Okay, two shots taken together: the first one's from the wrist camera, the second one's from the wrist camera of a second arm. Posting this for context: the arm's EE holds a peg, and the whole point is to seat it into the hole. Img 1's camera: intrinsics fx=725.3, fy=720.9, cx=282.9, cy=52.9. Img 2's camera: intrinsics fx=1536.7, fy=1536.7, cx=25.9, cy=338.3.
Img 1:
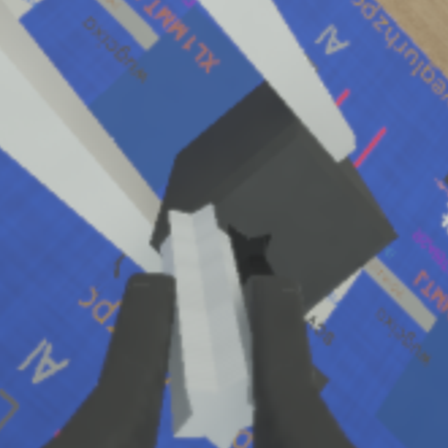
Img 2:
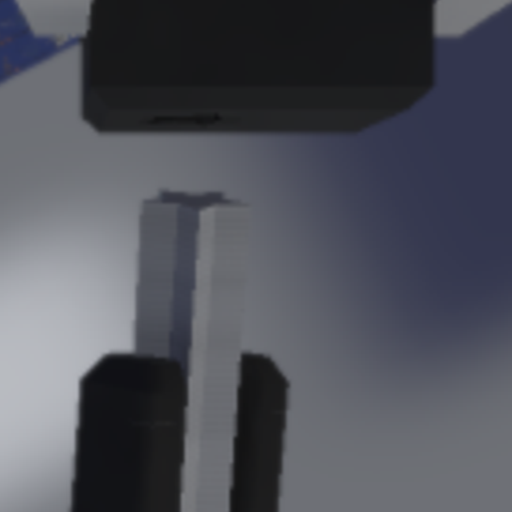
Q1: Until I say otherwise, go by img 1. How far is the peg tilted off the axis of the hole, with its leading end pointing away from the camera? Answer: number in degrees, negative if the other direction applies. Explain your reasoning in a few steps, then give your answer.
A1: Leading end at (193, 231)
20 mm back along its center line: (211, 347)
If it were straight, that would be at (182, 310)
The difference has a component of 40.1 px farther from the camera
At about 10.3 px/mm, that's 40.1 / 10.3 = 3.9 mm
Its rear end leans asin(3.9 / 20) = 11° that way, so its leading end points closer to the camera
Final answer: -11
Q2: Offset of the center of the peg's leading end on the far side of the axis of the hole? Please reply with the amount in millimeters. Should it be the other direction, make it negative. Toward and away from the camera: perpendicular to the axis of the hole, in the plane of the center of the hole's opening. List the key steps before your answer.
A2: Img 1: leading end at (193, 231), hole at (243, 258)
Img 2: leading end at (194, 199), hole at (189, 120)
Let g be the gap along the axis, d the offset away from img 1's camera, and s the offset to the right in img 1
s ≈ -6.2 mm
In img 1 it looks -3.4 mm out along the axis: 0.38 g + 0.92 d + 0.08 s = -3.4
In img 2 it looks 5.8 mm out along the axis: 0.99 g + 0.07 d + 0.08 s = 5.8
Solving: g = 6.8 mm, d = -6.0 mm
Final answer: -6.0
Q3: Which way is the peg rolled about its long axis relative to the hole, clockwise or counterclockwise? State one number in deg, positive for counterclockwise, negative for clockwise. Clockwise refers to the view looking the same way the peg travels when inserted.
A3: 19
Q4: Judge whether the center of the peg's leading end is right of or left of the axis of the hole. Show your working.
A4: Leading end at (193, 231), hole at (243, 258)
Gap along the axis ≈ 6.7 mm
Pushed straight in, it lands at (196, 213)
Its miss has a component of 48.8 px left
Scale that way ≈ 7.82 px/mm
Offset = 48.8 / 7.82 = 6.2 mm
Final answer: Left
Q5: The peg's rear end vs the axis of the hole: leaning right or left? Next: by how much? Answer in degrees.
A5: Right, 8°
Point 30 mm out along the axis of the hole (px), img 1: (248, 392)
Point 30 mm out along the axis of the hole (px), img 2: (187, 496)
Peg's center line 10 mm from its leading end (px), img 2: (186, 329)
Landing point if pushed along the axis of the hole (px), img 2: (195, 108)
